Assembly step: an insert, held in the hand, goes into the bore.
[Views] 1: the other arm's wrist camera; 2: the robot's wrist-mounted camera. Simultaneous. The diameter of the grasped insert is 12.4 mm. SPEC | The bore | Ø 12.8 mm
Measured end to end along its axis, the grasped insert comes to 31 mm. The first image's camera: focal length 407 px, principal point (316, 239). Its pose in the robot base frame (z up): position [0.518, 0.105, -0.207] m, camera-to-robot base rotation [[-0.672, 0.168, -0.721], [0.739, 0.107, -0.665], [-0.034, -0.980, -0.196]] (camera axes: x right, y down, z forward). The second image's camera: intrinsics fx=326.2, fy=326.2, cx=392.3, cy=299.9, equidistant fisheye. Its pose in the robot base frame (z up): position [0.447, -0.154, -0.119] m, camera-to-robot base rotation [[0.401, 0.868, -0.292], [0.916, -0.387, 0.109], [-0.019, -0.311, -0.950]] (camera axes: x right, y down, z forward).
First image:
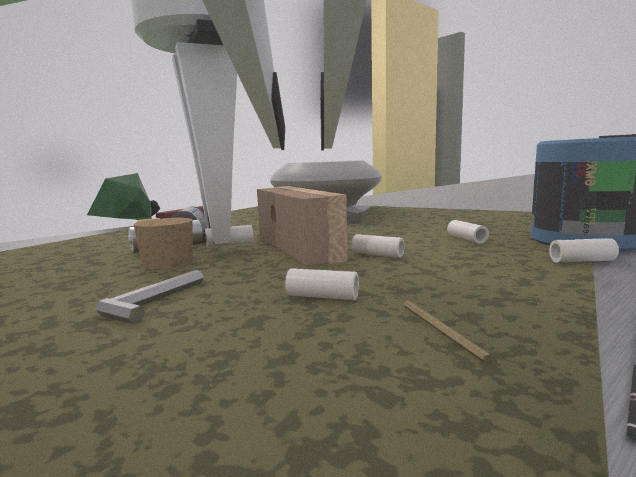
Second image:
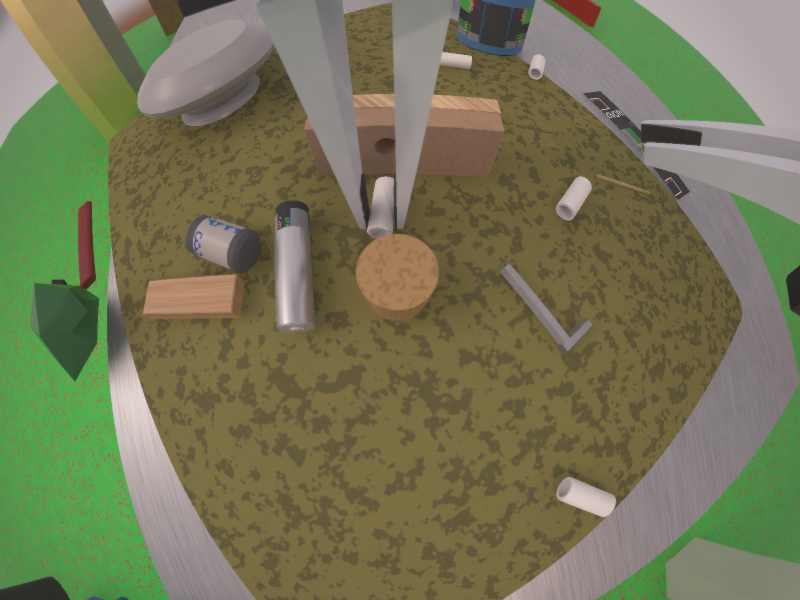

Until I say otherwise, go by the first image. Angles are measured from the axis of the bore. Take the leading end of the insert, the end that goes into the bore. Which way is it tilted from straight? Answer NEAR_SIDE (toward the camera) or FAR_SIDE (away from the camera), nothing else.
NEAR_SIDE
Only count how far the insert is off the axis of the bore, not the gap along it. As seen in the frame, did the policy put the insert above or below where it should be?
Below
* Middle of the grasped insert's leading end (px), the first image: (251, 233)
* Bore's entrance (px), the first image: (273, 214)
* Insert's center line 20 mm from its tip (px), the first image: (222, 236)
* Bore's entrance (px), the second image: (386, 146)
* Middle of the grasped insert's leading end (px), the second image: (387, 184)
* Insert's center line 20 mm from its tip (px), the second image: (382, 215)
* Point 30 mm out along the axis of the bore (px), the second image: (384, 190)
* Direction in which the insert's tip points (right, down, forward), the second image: [0.11, -0.95, 0.31]
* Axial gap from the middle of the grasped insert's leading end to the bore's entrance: 16.1 mm
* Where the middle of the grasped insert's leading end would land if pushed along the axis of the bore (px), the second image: (387, 161)
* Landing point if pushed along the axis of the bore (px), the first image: (274, 231)
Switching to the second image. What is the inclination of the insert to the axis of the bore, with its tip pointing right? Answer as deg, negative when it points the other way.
5.2
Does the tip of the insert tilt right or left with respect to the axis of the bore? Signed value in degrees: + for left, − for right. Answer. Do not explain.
-5.2
